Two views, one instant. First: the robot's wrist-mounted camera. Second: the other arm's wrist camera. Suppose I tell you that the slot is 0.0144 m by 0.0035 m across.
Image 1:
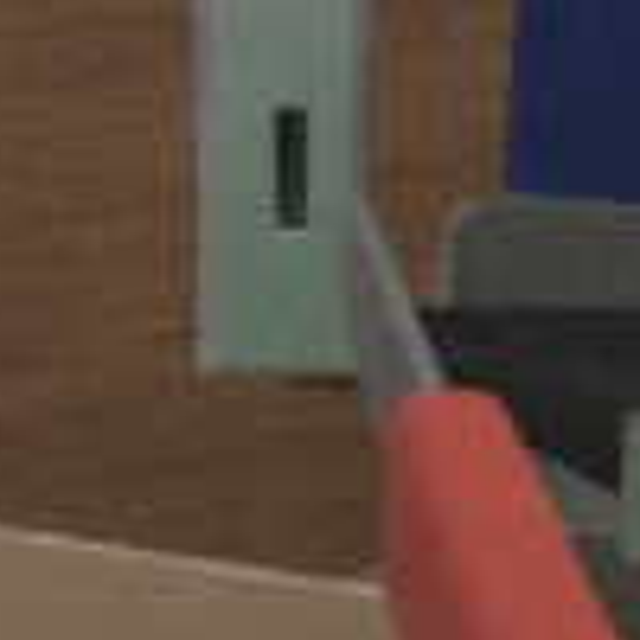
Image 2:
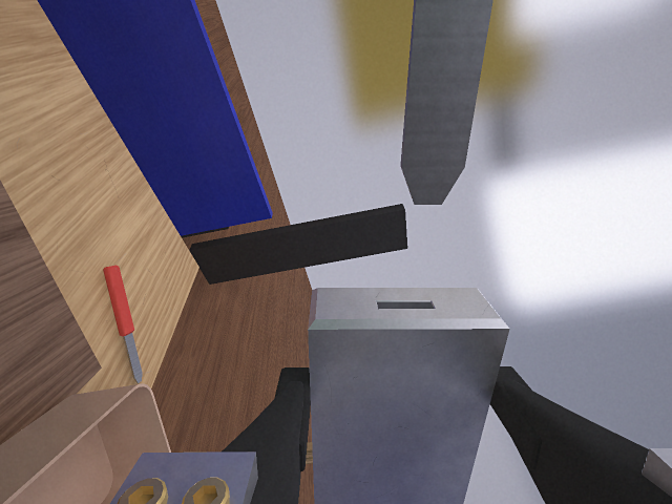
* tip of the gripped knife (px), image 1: (344, 237)
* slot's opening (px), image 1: (291, 172)
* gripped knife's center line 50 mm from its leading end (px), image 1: (425, 456)
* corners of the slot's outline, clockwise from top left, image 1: (276, 109), (308, 109), (306, 235), (275, 235)
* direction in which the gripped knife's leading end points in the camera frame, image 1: [-0.08, -0.30, 0.95]
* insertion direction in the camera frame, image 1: [-0.02, -0.29, 0.96]
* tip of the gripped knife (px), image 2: (427, 204)
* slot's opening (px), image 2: (405, 304)
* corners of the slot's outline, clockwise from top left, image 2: (376, 300), (430, 300), (434, 308), (378, 308)
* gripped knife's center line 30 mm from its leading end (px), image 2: (448, 39)
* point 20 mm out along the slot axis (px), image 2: (412, 232)
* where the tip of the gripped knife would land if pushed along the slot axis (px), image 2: (414, 312)
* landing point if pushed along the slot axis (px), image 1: (327, 158)
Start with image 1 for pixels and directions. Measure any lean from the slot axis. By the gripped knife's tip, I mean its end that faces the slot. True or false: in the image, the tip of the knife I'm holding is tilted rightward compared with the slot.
False
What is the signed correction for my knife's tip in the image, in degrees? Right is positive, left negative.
2.9°
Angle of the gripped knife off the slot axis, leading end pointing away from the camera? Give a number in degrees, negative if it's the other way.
-1.2
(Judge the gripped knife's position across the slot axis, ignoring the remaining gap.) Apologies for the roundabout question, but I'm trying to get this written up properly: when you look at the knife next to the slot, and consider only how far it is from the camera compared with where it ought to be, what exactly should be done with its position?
Move it farther from the camera
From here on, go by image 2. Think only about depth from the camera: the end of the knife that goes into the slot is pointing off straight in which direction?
Away from the camera
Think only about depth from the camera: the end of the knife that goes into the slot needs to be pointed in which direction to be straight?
Toward the camera
